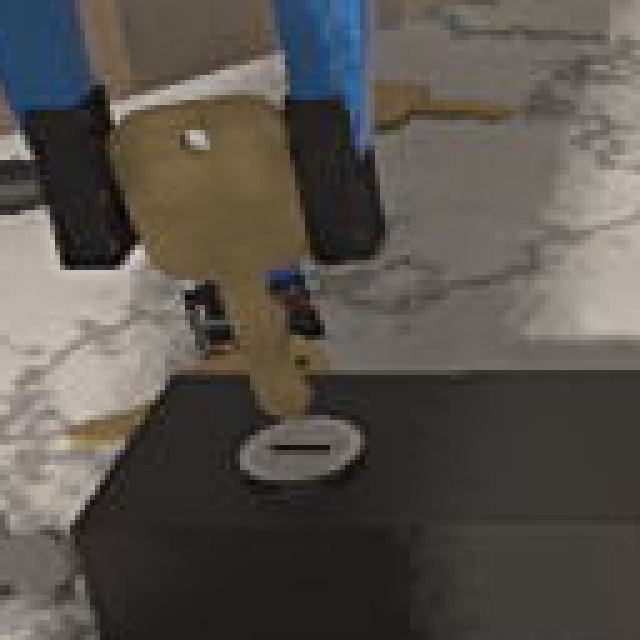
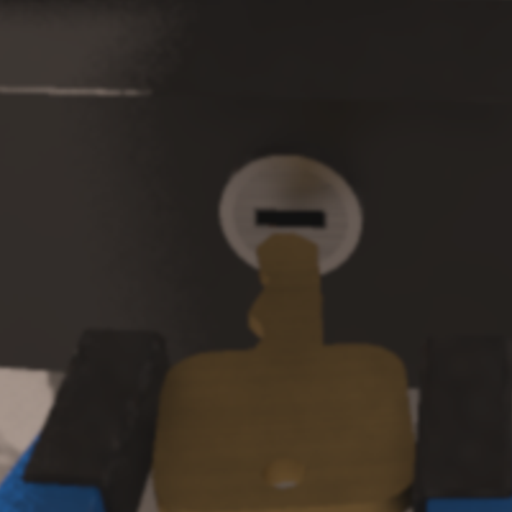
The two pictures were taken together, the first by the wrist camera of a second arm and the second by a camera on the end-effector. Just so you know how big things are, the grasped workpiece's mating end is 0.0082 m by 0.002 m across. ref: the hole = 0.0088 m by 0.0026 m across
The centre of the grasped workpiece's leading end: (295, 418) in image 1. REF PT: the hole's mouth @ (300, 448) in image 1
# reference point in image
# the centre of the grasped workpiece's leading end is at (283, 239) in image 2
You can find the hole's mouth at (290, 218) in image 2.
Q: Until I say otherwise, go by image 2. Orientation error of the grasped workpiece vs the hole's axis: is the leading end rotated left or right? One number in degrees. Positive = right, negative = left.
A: -7
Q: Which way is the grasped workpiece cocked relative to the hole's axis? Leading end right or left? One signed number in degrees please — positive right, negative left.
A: -7
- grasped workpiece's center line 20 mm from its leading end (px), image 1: (252, 295)
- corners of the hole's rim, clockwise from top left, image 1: (273, 444), (333, 444), (328, 453), (268, 453)
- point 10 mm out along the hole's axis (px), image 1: (288, 388)
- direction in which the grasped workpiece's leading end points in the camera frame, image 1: [0.20, 0.85, 0.49]
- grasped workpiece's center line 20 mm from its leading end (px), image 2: (283, 336)
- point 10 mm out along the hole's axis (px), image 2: (279, 262)
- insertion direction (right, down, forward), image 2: [-0.01, -0.39, 0.92]
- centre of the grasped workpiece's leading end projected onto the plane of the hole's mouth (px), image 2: (288, 218)
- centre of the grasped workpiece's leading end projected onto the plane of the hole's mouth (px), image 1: (302, 448)
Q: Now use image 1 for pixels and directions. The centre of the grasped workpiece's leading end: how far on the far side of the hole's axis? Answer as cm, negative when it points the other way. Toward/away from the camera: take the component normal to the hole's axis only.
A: 0.0
